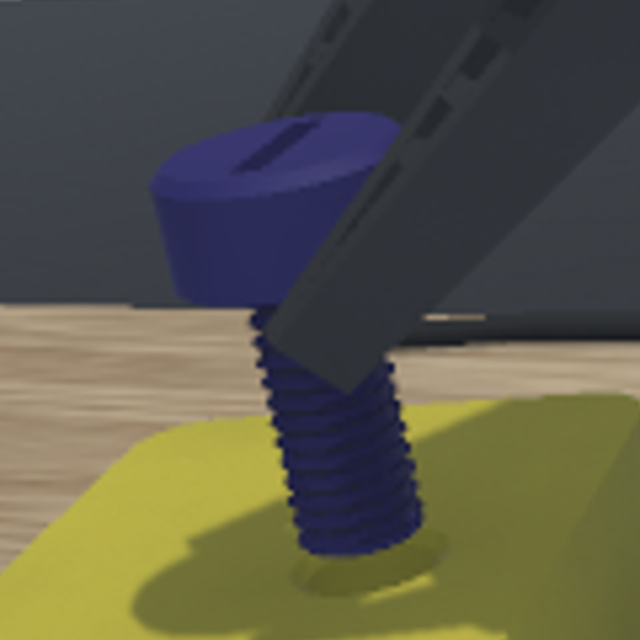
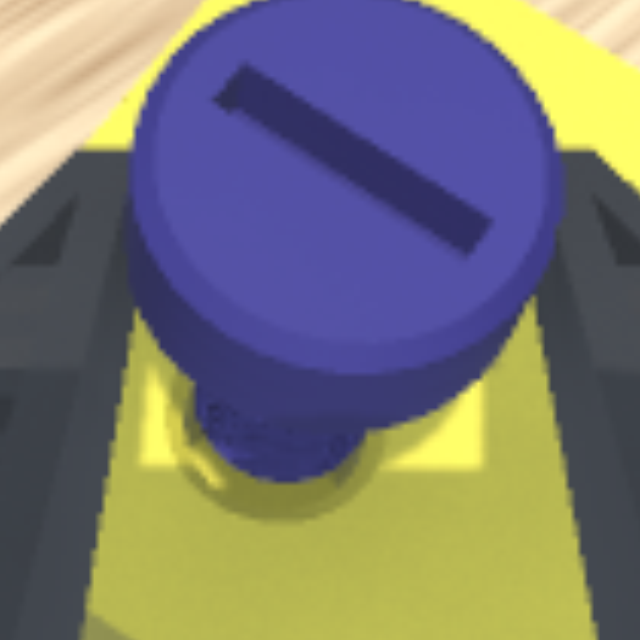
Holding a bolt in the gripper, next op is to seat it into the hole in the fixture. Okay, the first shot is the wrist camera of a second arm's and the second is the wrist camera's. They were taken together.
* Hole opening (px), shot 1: (370, 560)
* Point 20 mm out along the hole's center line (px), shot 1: (336, 409)
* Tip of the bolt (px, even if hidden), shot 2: (282, 403)
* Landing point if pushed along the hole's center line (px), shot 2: (278, 417)
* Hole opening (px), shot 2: (277, 418)
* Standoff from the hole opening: 3.7 mm
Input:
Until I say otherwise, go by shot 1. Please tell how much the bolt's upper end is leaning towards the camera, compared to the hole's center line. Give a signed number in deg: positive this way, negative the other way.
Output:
0.0
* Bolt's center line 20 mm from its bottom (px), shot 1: (329, 380)
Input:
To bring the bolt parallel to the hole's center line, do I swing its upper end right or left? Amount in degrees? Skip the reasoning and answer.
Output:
0.0°
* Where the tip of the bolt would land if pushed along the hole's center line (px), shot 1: (368, 560)
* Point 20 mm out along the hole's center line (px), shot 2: (300, 337)
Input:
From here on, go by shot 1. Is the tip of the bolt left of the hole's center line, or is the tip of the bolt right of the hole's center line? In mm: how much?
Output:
0.1 mm left
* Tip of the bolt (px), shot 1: (362, 532)
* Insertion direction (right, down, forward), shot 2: [-0.11, 0.60, 0.79]
